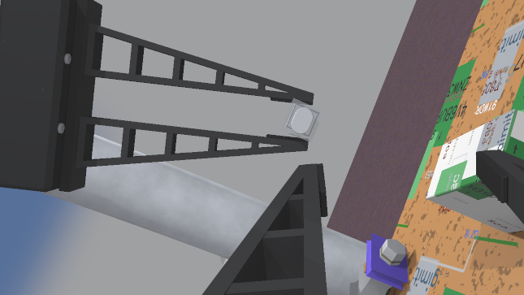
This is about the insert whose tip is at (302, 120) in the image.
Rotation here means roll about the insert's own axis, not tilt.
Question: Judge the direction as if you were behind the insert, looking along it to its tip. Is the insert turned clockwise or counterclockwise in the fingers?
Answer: counterclockwise
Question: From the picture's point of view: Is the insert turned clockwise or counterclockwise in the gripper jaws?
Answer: clockwise
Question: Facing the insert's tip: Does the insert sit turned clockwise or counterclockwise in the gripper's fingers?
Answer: clockwise
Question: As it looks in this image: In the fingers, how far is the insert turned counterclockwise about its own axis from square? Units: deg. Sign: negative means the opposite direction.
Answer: -17
